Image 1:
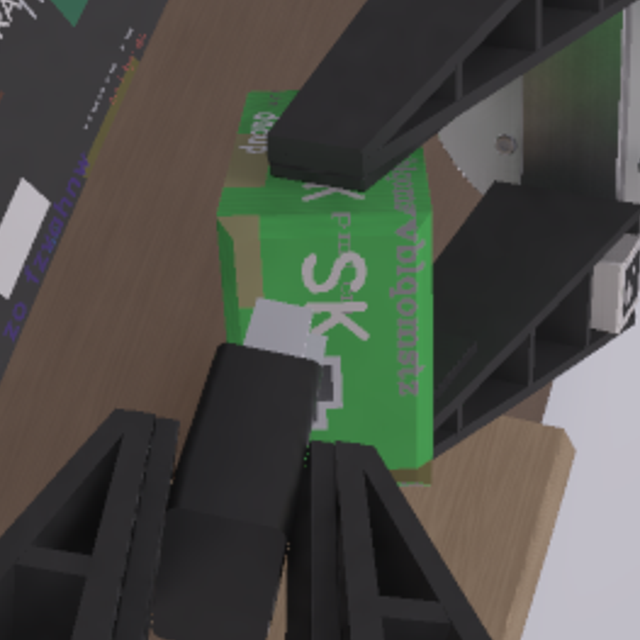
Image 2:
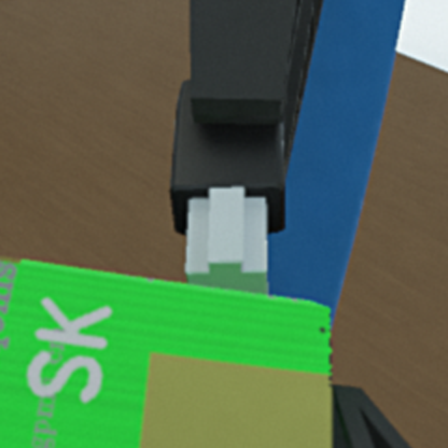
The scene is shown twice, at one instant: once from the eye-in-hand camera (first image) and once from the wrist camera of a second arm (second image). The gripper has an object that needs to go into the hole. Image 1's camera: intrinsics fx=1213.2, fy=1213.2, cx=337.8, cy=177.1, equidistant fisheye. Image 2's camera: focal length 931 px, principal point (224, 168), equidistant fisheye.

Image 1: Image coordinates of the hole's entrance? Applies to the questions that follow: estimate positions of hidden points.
(288, 383)
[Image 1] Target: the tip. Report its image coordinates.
(278, 343)
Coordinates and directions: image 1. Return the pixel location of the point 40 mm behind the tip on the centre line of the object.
(219, 572)
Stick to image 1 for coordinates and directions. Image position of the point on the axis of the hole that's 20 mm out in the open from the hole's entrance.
(280, 472)
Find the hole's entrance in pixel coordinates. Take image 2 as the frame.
(127, 346)
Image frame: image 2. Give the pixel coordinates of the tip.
(227, 286)
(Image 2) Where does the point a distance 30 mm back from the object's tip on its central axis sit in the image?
(229, 147)
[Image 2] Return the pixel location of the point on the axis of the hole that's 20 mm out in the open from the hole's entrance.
(143, 231)
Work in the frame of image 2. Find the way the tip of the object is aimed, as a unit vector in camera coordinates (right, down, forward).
[-0.01, 0.69, -0.73]
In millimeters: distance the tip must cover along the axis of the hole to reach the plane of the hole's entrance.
12 mm
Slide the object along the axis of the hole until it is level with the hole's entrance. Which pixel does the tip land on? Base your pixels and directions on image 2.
(222, 358)
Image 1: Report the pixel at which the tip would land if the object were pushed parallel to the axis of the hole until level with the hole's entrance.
(283, 295)
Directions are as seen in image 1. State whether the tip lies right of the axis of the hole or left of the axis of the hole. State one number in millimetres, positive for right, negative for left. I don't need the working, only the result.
-2
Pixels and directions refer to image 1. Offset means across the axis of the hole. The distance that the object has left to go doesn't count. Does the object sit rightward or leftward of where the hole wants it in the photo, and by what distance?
Leftward, 2 mm
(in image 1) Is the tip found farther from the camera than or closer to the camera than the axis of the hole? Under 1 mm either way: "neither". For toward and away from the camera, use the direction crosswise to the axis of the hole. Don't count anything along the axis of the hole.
Closer
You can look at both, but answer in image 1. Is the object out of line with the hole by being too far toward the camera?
Yes
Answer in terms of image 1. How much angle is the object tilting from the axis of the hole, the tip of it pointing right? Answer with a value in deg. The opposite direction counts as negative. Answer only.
4
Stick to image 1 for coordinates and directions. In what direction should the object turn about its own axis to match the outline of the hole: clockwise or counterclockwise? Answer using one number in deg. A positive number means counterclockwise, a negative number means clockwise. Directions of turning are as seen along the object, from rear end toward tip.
12
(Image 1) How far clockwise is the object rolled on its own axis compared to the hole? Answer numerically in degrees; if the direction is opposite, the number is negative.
12
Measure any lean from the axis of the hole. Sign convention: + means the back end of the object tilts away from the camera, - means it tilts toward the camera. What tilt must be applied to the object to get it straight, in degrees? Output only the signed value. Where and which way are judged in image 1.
-2
